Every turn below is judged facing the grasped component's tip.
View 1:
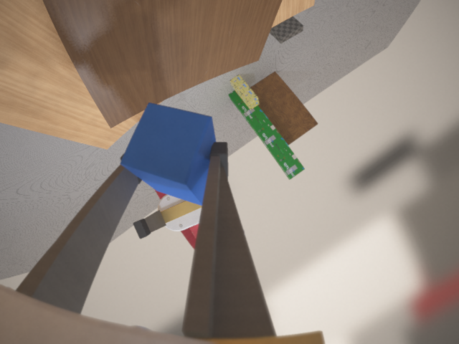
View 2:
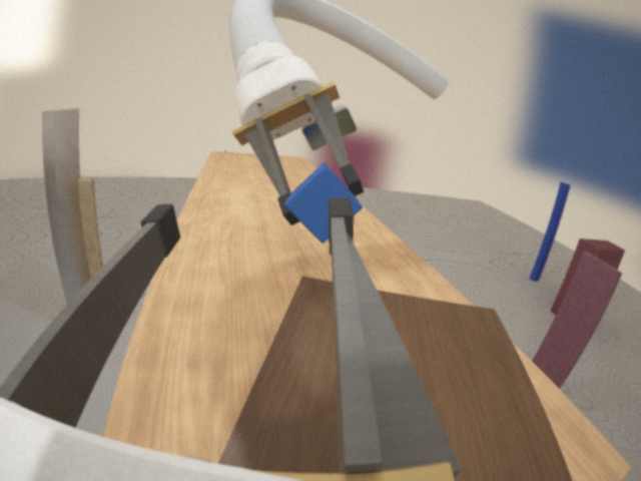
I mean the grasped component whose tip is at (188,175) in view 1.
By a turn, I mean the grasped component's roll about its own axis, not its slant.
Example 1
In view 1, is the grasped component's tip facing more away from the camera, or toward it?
away

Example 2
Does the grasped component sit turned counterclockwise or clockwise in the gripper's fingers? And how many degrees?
counterclockwise, 18 degrees

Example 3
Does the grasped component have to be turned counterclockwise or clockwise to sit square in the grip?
clockwise
